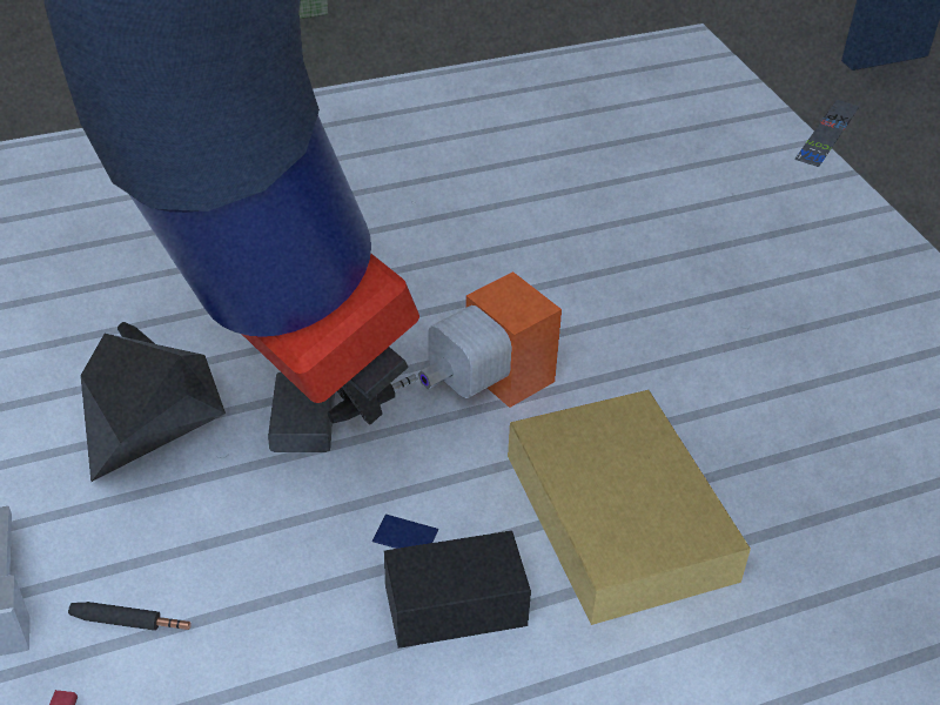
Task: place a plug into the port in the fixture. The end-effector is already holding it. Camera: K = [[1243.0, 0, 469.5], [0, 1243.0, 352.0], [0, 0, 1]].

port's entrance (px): (424, 380)
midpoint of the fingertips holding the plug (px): (364, 408)
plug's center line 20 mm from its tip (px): (379, 394)
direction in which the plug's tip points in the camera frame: [0.83, -0.40, 0.39]
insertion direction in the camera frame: [0.78, -0.41, 0.48]
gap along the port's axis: 5.1 mm
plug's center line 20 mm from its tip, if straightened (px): (381, 395)
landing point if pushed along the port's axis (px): (424, 372)
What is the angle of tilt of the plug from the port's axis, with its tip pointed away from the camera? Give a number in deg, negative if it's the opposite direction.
-5.4
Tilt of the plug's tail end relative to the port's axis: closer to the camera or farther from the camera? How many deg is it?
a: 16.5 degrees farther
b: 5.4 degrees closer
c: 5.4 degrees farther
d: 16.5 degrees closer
c
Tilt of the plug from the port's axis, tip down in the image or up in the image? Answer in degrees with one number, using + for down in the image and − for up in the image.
+2.3
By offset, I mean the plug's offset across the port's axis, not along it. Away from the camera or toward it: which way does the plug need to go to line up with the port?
away
